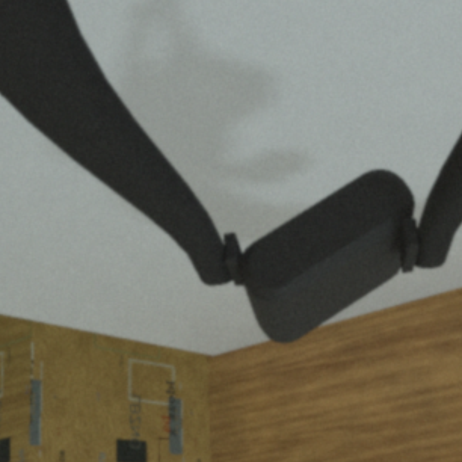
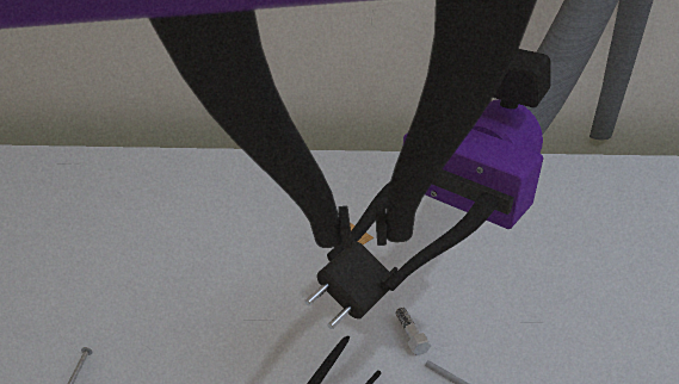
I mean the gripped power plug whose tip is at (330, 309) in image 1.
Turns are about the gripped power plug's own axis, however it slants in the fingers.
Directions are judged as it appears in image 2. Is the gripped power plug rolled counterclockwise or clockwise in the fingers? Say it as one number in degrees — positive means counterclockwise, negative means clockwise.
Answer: -29
